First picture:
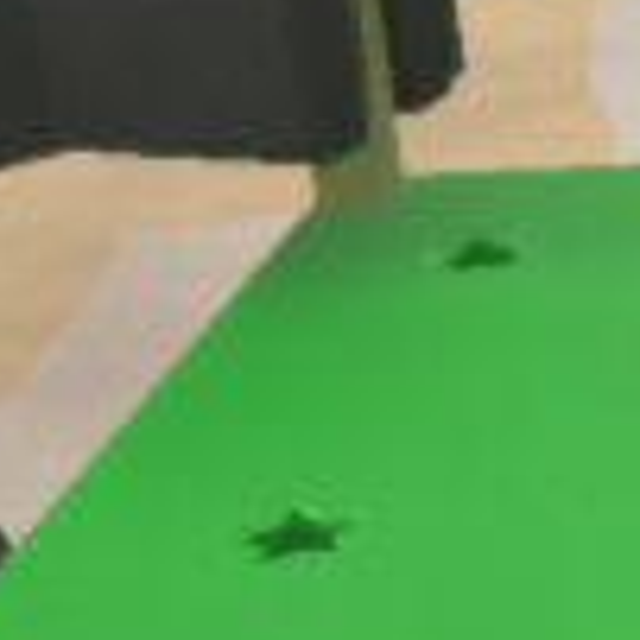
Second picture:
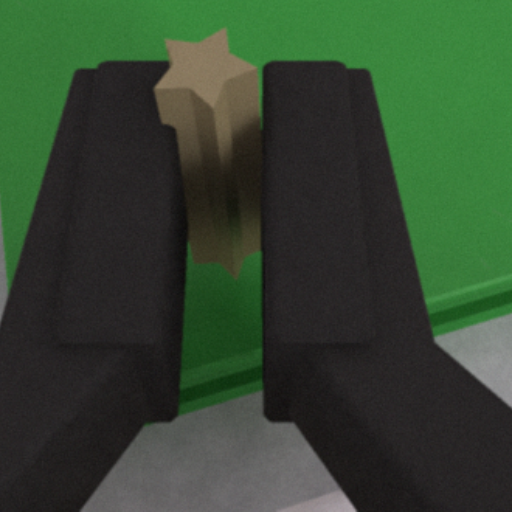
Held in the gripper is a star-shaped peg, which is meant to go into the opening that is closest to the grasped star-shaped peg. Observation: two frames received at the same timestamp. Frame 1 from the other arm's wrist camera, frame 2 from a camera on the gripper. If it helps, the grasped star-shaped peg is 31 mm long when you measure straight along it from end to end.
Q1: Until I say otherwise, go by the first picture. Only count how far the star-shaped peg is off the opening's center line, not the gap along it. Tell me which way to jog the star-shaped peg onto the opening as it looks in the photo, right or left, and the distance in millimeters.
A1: Right, 10 millimeters
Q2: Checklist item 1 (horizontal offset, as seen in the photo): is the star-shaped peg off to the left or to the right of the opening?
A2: Left
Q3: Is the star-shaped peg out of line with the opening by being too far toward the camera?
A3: No
